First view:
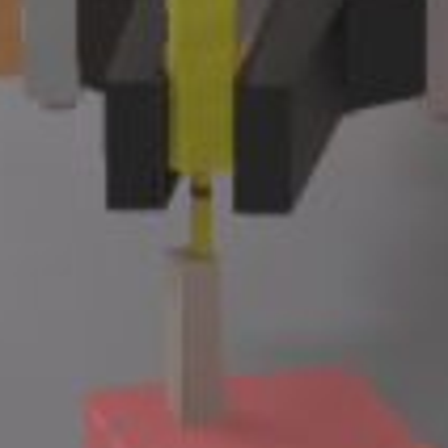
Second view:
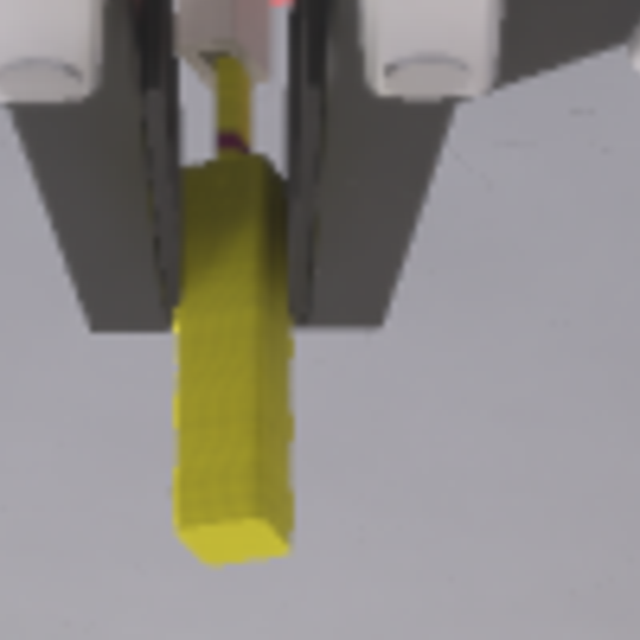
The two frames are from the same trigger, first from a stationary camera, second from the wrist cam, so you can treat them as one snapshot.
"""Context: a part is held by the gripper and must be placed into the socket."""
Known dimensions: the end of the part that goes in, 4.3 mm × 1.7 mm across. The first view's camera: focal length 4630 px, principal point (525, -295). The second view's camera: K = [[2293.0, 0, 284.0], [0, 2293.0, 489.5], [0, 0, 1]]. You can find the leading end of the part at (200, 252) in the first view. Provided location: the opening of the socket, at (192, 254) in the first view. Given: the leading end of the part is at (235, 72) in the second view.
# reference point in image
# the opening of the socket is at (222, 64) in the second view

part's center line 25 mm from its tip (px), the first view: (201, 39)
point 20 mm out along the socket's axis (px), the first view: (190, 88)
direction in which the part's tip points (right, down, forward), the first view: [-0.01, 1.00, 0.02]
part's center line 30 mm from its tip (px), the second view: (233, 425)
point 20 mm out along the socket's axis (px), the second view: (220, 310)
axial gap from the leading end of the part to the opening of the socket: 0 mm
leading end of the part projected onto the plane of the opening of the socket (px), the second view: (235, 67)
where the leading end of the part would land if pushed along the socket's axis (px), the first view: (200, 255)

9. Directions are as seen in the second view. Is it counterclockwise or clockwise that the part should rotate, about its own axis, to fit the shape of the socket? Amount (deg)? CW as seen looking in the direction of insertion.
Hard to tell from this view: somewhere between 7 degrees clockwise and 46 degrees counterclockwise. I'd look again from closer, or from another side.

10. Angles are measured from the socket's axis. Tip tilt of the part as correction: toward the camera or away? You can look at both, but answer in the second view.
As correction, the tip should be tilted 8° toward the camera.

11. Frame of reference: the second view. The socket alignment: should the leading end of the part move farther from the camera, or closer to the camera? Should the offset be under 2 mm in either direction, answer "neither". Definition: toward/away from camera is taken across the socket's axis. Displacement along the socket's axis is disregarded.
neither

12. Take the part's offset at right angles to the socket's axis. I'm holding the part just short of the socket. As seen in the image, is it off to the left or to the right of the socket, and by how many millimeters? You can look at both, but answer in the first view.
To the right, 1 mm

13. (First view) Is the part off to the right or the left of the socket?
It's off to the right.
